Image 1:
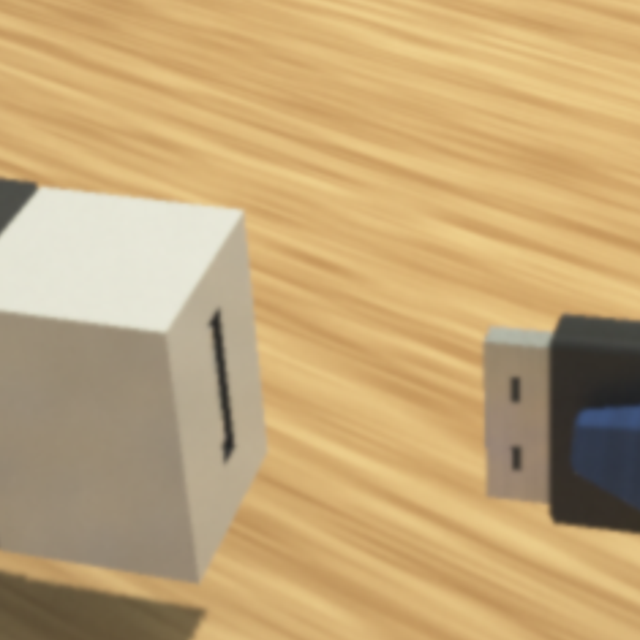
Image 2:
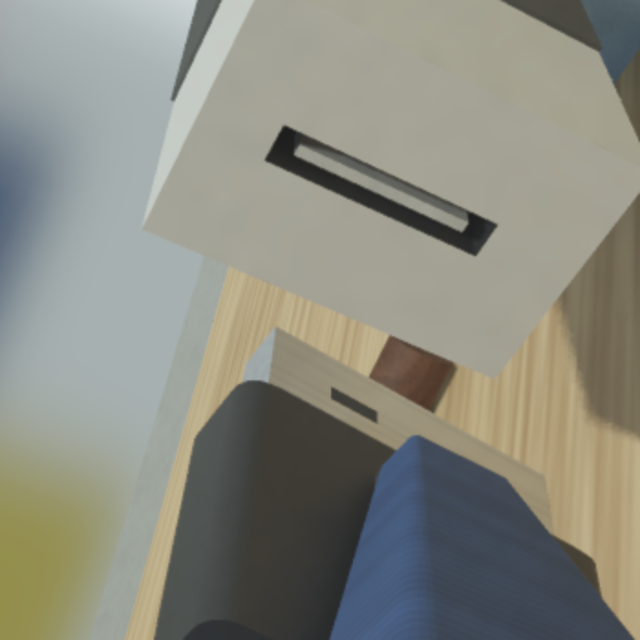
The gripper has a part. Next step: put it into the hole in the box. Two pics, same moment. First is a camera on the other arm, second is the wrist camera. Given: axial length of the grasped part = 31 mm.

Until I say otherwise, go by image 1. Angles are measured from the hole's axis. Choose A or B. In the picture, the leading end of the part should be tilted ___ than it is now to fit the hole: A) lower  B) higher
B

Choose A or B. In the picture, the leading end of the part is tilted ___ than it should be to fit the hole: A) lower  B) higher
A

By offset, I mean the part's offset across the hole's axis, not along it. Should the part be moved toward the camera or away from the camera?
toward the camera

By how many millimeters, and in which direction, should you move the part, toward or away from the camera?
1 mm toward the camera

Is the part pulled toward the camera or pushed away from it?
pushed

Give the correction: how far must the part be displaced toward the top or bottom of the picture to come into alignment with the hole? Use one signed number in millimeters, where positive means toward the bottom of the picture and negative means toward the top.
+2 mm

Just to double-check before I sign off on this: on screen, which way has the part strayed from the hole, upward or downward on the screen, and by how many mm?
Upward, 2 mm

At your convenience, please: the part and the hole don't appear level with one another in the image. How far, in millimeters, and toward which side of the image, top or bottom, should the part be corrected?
Toward the bottom, 2 mm
